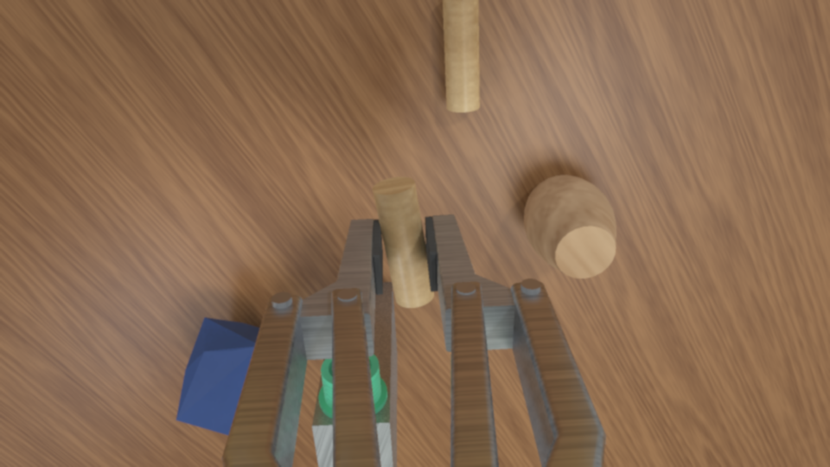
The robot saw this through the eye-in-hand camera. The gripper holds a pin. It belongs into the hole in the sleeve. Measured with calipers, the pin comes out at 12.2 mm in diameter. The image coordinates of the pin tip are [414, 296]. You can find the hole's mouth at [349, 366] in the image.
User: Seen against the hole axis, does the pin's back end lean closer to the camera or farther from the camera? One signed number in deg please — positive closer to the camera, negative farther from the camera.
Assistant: -1

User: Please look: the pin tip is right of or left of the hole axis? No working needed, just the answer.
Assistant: Right

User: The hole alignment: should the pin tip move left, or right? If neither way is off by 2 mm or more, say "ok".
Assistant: Left

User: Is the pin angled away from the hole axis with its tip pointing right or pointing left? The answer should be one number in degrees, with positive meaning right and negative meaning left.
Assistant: 7

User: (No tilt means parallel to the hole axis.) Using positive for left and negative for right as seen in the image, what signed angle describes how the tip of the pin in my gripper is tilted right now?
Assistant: -7°

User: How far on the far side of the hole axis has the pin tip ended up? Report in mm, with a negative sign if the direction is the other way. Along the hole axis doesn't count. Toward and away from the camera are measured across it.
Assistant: 1.4

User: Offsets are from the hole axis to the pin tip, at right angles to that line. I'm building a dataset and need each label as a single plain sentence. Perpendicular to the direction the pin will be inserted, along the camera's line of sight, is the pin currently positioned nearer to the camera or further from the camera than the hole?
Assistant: It is positioned further from the camera.

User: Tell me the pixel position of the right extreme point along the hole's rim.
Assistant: [371, 364]

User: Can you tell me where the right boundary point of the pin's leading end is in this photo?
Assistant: [434, 292]

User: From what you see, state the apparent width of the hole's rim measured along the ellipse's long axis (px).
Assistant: 44 px

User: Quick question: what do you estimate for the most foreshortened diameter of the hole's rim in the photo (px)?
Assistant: 28 px

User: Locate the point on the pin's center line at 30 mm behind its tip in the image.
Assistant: [398, 210]

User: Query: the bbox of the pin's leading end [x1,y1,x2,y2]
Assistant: [395, 285, 434, 307]

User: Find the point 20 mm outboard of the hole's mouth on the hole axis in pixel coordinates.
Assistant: [344, 316]

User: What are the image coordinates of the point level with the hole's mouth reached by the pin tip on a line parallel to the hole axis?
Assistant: [417, 357]
